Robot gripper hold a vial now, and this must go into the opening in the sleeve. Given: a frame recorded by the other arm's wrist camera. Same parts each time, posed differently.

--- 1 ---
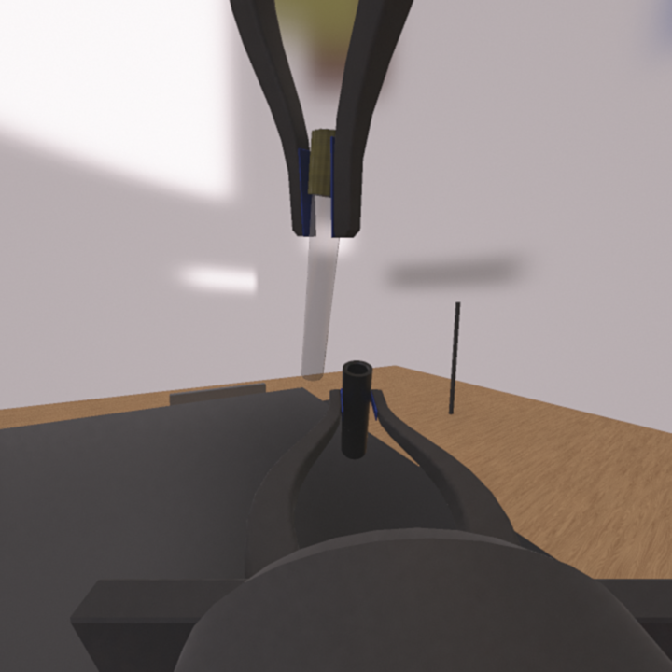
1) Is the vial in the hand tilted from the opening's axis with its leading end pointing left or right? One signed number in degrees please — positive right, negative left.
-6.9
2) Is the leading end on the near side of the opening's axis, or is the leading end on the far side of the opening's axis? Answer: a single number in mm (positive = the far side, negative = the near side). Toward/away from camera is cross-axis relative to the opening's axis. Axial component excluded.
-18.8
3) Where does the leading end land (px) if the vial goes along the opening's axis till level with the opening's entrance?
[312, 390]

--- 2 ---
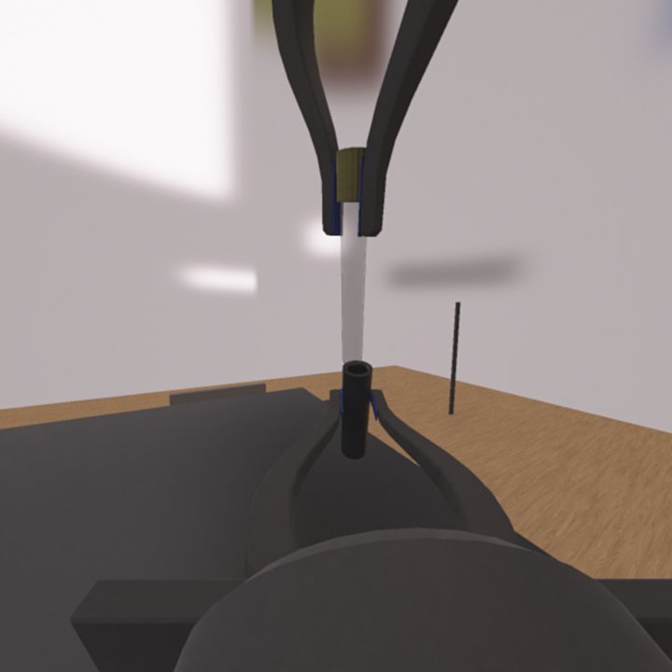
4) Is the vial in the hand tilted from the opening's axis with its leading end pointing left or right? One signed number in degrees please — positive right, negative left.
1.0
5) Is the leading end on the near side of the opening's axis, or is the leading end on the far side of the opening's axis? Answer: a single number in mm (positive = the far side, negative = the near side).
-5.9
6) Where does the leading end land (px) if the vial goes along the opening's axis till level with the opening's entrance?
[351, 373]

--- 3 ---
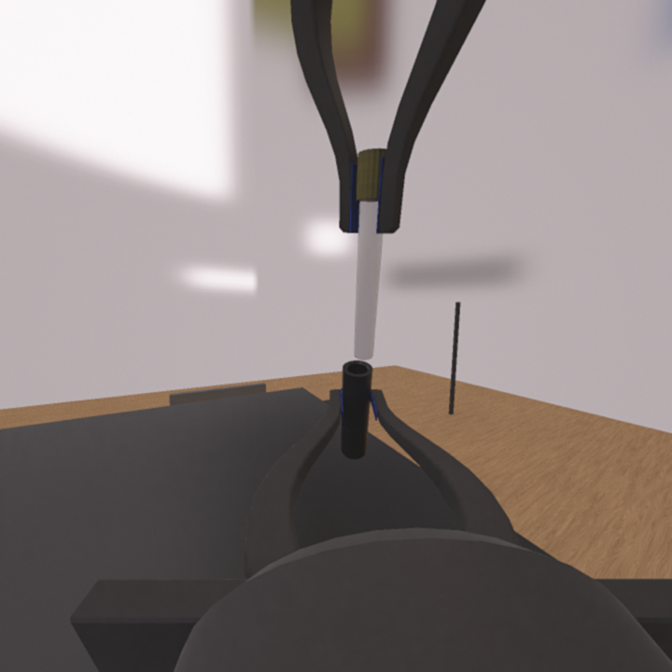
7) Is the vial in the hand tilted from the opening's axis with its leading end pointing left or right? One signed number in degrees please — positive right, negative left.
0.0
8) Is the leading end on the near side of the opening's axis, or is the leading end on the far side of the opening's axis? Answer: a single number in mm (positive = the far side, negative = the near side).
-2.0
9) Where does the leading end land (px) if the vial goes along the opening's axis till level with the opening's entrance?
[362, 370]

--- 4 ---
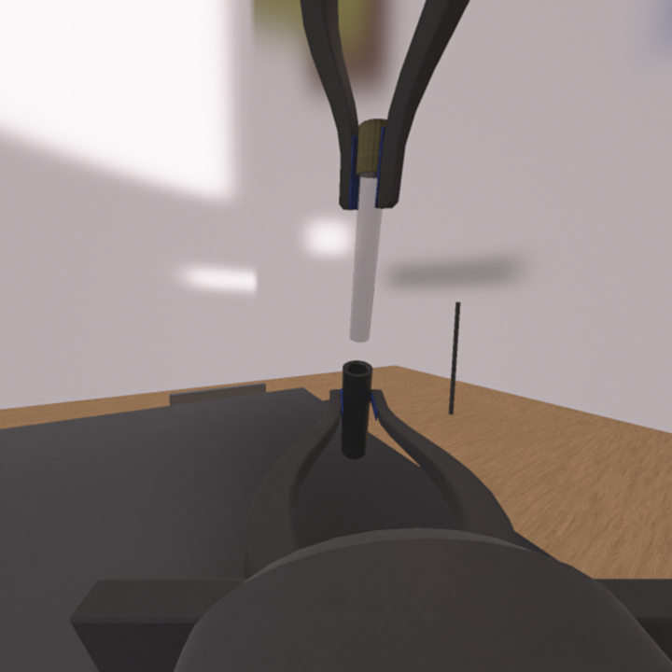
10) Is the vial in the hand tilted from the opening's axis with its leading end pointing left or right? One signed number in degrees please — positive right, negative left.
-1.9
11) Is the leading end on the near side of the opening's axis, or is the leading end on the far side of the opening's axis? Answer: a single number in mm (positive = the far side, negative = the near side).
-0.2
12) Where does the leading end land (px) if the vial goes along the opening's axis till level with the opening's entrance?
[357, 368]

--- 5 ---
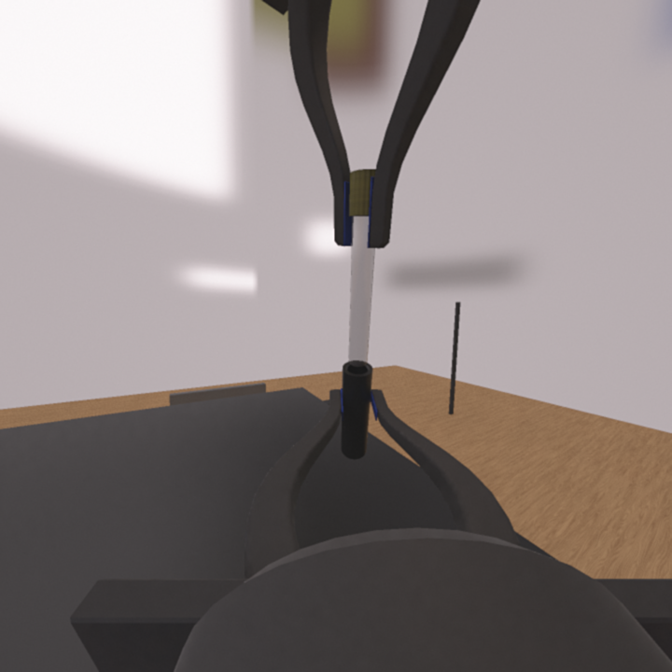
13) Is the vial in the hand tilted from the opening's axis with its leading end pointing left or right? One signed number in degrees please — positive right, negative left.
0.0
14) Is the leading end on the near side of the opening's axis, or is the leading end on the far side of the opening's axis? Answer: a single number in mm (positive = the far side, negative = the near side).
0.0
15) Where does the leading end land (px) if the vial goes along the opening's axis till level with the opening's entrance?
[357, 367]

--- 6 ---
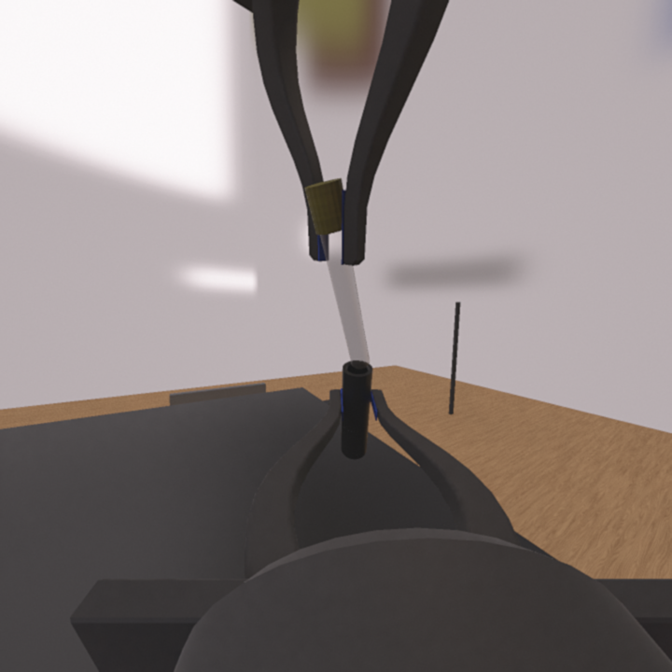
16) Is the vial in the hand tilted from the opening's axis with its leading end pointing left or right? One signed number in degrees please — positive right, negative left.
10.9
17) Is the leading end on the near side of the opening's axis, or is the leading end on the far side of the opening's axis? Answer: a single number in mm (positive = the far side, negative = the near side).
2.2
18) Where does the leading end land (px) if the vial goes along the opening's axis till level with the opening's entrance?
[360, 365]

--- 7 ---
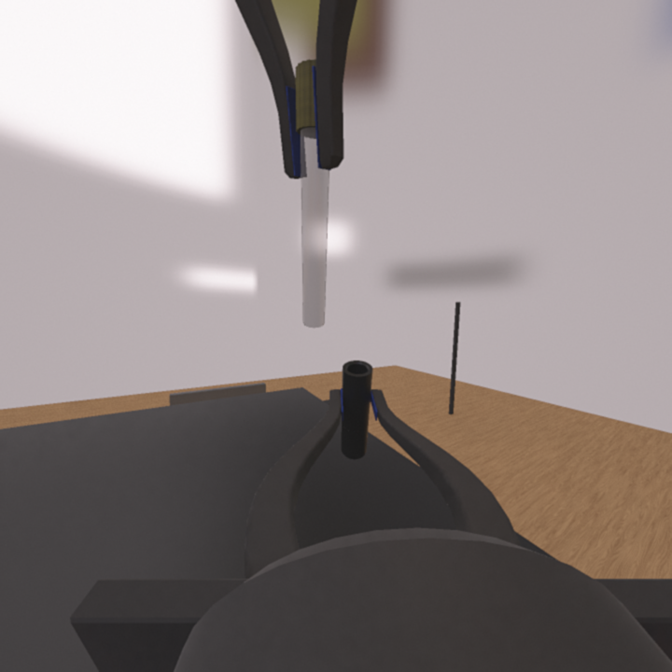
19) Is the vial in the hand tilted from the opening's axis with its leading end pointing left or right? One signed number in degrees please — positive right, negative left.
-2.8
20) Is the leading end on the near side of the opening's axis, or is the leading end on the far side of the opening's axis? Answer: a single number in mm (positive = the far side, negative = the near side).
-6.3
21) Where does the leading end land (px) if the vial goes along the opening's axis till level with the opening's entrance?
[315, 374]

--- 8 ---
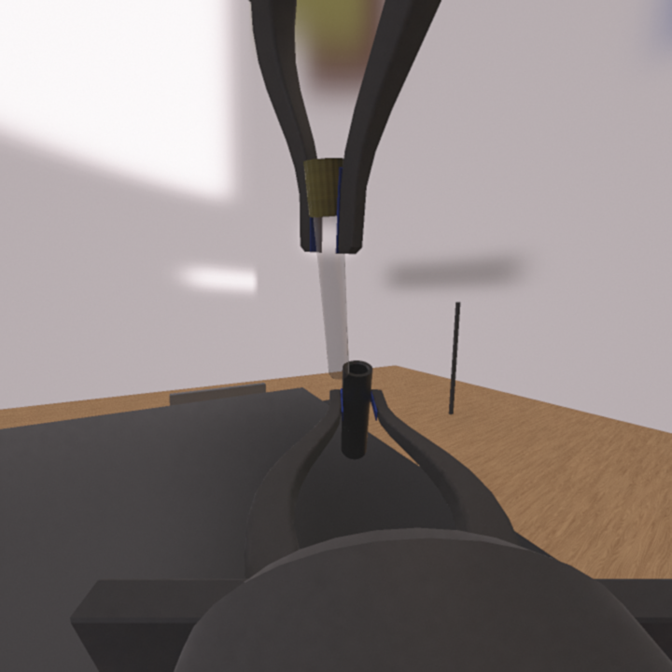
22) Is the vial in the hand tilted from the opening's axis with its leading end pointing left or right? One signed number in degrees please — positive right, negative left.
3.0
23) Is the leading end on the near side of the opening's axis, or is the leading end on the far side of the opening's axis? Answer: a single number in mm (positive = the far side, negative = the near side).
-11.0
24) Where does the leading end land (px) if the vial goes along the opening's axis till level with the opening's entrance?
[338, 379]
